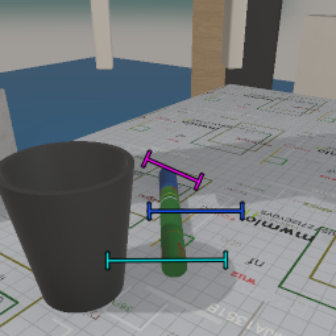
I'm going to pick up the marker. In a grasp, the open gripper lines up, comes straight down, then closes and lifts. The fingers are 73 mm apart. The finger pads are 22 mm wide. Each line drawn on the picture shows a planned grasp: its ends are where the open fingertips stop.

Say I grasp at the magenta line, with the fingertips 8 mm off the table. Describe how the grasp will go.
A finger catches its edge, and pushes it aside.
